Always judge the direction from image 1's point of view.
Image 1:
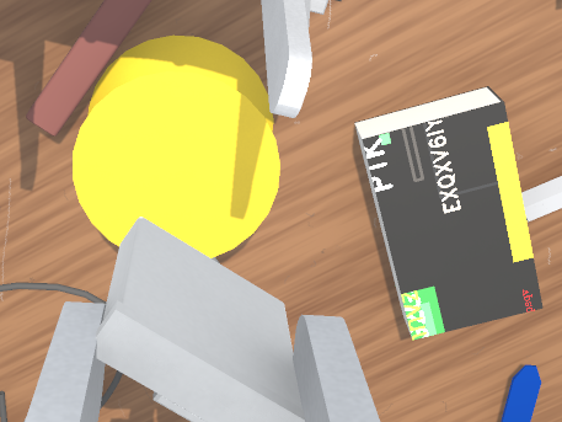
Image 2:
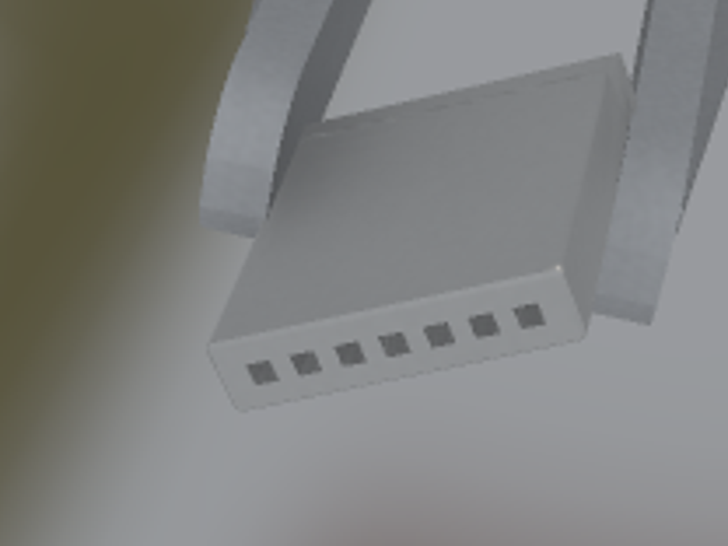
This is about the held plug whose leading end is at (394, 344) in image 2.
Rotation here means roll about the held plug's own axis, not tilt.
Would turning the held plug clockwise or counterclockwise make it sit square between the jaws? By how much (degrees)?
30 deg counterclockwise
